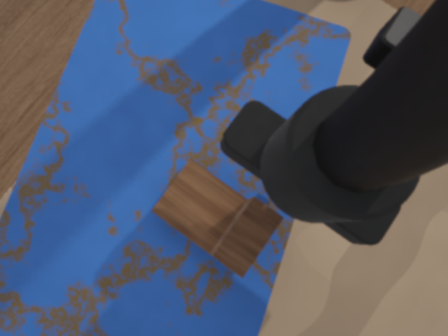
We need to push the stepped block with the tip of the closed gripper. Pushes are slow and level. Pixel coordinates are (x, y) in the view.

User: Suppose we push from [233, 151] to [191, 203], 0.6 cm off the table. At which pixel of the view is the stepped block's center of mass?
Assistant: [227, 225]

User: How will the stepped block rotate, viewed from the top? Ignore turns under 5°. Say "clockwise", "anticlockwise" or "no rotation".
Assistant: anticlockwise
